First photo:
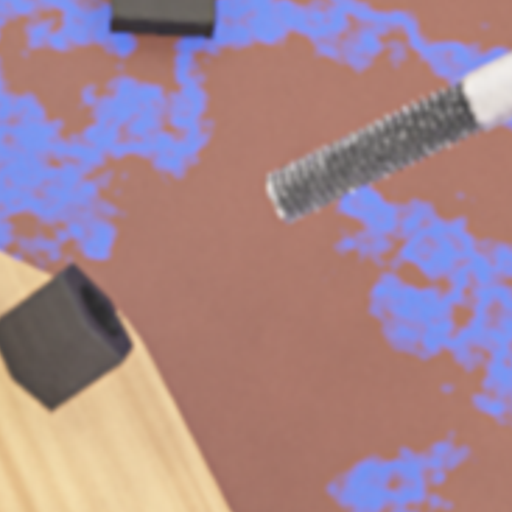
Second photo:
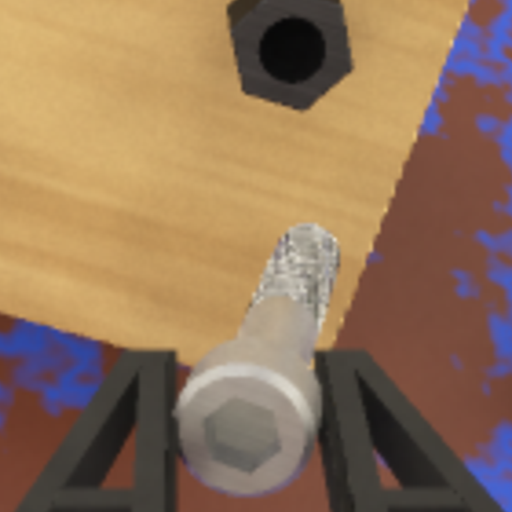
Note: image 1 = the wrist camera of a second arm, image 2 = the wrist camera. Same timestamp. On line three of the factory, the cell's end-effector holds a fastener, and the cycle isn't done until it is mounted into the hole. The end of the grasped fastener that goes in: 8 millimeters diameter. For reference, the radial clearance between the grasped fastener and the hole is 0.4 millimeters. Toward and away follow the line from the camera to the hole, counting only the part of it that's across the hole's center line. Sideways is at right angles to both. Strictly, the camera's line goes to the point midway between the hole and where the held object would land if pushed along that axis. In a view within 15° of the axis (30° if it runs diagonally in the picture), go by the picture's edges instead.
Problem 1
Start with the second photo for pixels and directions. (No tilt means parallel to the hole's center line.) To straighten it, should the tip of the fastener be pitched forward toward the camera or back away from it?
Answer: The tip should be pitched forward toward the camera.
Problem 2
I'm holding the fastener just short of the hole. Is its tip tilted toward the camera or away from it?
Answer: Away from the camera.
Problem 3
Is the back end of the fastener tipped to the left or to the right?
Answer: left
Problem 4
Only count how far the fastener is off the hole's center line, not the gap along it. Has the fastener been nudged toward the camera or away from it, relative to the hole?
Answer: Away from it
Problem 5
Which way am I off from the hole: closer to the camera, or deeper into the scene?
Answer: Deeper into the scene.
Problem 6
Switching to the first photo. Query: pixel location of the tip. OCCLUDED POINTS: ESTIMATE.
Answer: [278, 199]
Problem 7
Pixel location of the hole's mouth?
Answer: [99, 310]
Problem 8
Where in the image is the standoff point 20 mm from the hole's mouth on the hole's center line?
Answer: [218, 225]
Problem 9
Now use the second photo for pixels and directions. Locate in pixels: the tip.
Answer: [308, 254]
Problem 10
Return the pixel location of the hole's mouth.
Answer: [292, 50]
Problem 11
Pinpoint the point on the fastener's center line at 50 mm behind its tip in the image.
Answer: [252, 406]
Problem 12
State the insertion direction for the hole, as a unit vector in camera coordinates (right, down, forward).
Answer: [0.00, -0.44, 0.90]
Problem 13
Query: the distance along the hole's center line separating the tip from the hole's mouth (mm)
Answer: 26.1 mm
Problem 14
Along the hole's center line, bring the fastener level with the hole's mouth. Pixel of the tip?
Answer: [293, 181]
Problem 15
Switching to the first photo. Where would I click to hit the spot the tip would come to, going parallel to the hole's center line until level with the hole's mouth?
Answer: [134, 301]
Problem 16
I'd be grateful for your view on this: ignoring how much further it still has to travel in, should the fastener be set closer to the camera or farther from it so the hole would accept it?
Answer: closer
